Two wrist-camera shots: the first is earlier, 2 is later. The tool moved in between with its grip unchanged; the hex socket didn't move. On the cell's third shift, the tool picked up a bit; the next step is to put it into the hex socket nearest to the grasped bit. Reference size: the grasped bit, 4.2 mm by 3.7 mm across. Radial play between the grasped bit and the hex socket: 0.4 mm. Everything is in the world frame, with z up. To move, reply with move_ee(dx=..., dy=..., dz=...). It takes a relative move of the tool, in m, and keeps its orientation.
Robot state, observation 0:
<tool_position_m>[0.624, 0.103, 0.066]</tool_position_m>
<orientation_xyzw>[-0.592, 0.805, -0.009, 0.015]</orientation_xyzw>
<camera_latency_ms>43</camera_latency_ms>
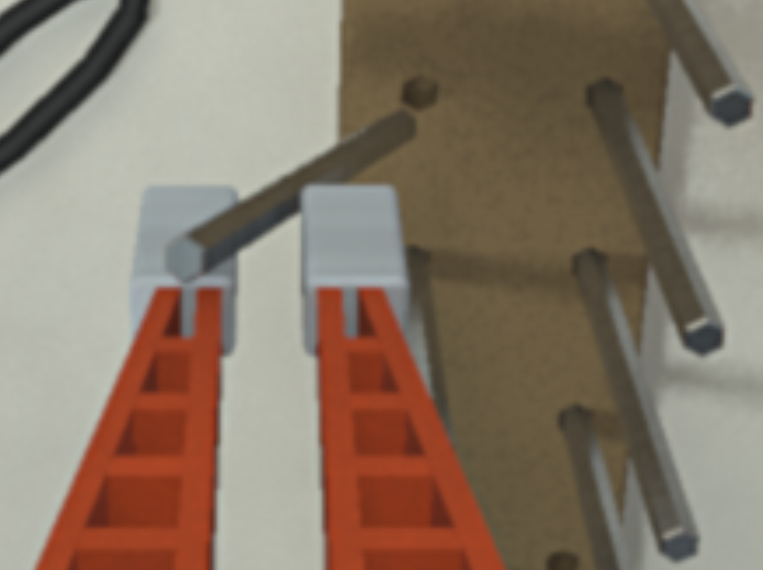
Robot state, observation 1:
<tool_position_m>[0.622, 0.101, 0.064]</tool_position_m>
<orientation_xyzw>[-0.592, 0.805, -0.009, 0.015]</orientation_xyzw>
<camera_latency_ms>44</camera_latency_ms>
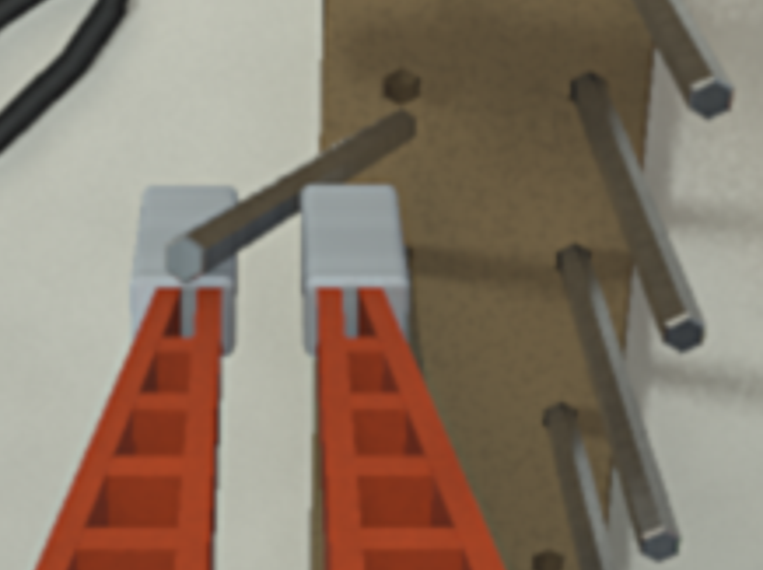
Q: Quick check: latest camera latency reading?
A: 44 ms
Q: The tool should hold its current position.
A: move_ee(dx=0.000, dy=0.000, dz=0.000)
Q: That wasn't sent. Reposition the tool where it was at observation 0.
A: move_ee(dx=0.002, dy=0.002, dz=0.002)
